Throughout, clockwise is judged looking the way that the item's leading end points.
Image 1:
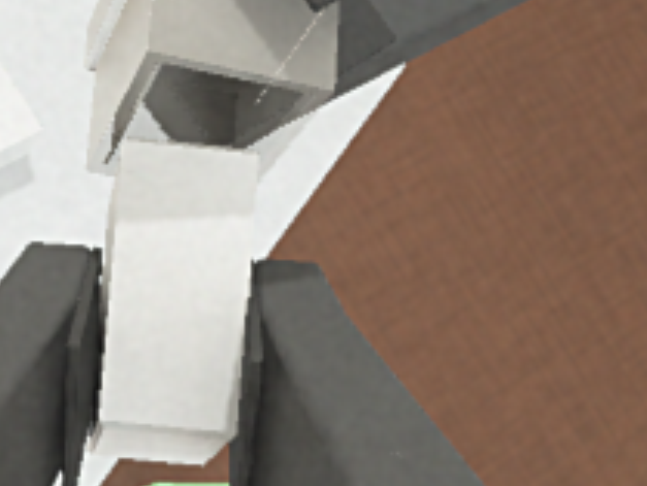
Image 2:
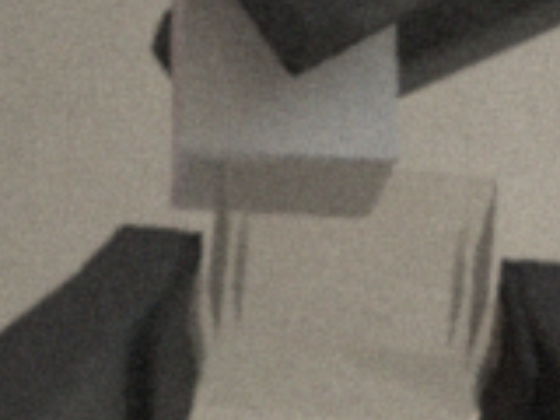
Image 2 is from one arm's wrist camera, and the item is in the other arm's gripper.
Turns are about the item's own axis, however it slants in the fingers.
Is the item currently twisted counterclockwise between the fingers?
no
